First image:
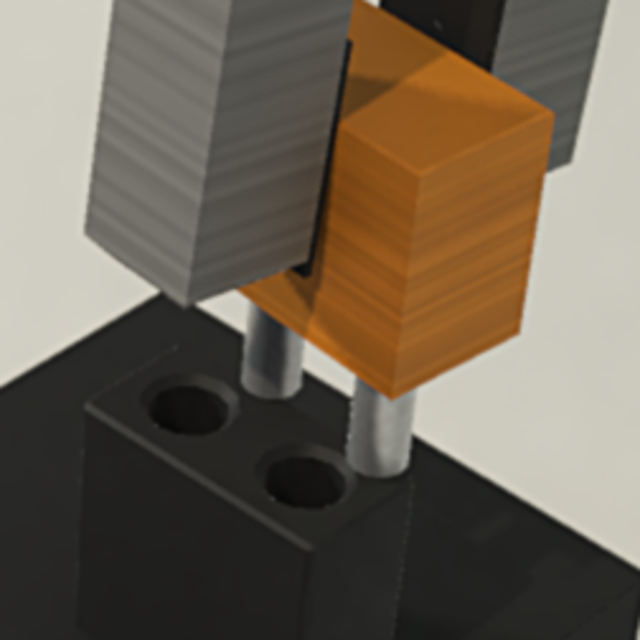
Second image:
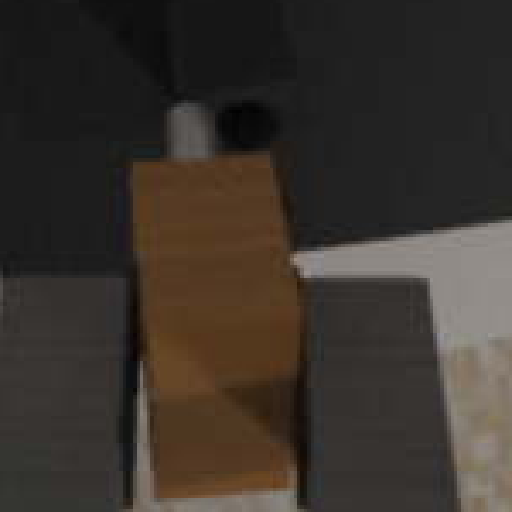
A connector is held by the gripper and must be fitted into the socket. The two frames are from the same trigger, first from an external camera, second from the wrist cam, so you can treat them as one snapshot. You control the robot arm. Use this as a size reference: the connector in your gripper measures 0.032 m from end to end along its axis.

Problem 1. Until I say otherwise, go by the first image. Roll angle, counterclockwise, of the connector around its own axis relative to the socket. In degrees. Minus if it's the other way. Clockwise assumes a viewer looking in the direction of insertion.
-6

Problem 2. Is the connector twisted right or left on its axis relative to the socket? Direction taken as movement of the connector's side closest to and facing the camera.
left

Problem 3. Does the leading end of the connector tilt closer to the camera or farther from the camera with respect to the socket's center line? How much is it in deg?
0°

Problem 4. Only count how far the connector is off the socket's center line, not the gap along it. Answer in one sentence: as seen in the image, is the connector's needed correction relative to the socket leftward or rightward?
Its needed correction is leftward.

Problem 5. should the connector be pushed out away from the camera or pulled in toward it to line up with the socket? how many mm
pulled in toward the camera, 3.3 mm

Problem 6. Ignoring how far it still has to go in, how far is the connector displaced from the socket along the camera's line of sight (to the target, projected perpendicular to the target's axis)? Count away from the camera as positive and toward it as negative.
+3.3 mm
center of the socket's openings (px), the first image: [246, 439]
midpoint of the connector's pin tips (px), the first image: [323, 418]
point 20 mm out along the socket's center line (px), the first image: [265, 227]
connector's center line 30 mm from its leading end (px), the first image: [359, 92]
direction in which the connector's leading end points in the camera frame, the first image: [0.01, 0.77, 0.64]
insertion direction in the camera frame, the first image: [0.01, 0.77, 0.64]
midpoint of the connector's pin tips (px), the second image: [190, 163]
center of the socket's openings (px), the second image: [249, 171]
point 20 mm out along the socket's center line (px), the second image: [275, 314]
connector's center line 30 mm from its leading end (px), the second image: [220, 392]
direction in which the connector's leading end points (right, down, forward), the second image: [-0.10, -0.65, 0.75]
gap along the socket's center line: 0.01 cm
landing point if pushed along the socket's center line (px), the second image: [189, 162]
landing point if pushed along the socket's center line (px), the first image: [323, 419]
